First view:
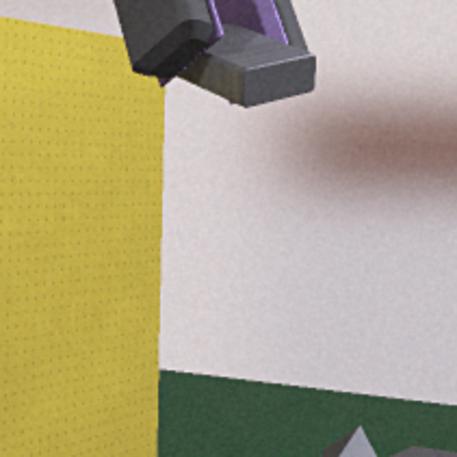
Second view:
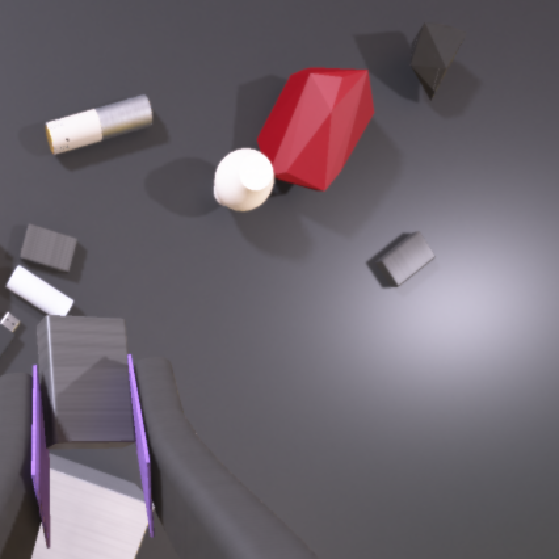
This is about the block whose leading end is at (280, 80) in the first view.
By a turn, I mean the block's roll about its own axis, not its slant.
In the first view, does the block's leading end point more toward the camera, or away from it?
Toward
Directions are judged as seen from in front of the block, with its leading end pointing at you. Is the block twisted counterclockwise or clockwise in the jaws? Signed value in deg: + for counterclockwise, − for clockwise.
23
